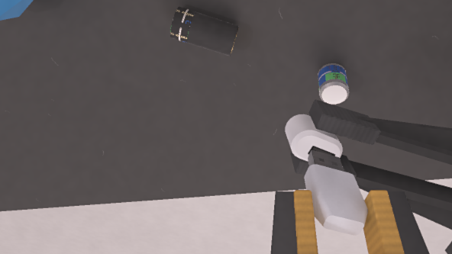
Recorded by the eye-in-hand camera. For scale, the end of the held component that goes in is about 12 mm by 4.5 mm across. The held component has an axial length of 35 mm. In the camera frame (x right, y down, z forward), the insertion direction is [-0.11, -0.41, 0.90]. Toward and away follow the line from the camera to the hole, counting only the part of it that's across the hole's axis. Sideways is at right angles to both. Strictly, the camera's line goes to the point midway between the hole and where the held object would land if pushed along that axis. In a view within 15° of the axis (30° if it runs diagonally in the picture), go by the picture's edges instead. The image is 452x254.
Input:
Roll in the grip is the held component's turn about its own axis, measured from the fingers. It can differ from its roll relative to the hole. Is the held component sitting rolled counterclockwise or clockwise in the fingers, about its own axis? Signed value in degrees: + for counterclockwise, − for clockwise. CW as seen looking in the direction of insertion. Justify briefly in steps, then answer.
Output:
Across its tip, its midline runs from (309, 153) to (337, 161)
Square in the fingers, that would run from (308, 157) to (338, 157)
So it's rolled about 17° clockwise
Answer: -17

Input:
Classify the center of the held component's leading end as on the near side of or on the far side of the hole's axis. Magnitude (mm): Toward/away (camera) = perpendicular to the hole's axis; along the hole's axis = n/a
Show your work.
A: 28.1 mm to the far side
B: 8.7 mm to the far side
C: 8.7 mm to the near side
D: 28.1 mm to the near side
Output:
Tip at (323, 157), hole at (321, 154)
Gap along the axis ≈ 13.4 mm
Pushed straight in, it lands at (314, 139)
Its miss has a component of 16.0 px to the near side
Scale that way ≈ 1.84 px/mm
Offset = 16.0 / 1.84 = 8.7 mm
Answer: C

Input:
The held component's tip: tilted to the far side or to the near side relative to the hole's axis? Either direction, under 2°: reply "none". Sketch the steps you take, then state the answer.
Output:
If it were straight, the held component would be seen about 39° from end-on
It's seen about 36° from end-on
Its rear end leans 39 - 36 = 3° to the near side, so its tip points to the far side
Answer: Far side

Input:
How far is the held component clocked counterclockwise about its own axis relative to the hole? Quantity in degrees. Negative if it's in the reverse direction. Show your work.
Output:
Across its tip, its midline runs from (309, 153) to (337, 161)
Matched to the hole, that would run from (310, 151) to (336, 163)
So it's rolled about 10° counterclockwise
Answer: +10

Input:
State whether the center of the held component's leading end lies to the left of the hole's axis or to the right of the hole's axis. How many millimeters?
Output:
0.0 mm

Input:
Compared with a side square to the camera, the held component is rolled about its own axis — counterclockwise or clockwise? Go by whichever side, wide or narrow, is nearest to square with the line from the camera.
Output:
Clockwise

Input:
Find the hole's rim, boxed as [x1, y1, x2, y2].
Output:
[307, 145, 336, 162]

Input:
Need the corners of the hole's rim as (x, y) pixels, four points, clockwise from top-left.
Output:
(312, 145), (336, 154), (330, 162), (307, 154)

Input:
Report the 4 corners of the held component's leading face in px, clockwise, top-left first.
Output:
(311, 149), (339, 157), (335, 165), (307, 158)

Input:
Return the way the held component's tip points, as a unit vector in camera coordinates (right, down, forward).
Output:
[0.00, -0.41, 0.91]

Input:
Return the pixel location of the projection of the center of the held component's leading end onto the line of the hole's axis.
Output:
(330, 172)
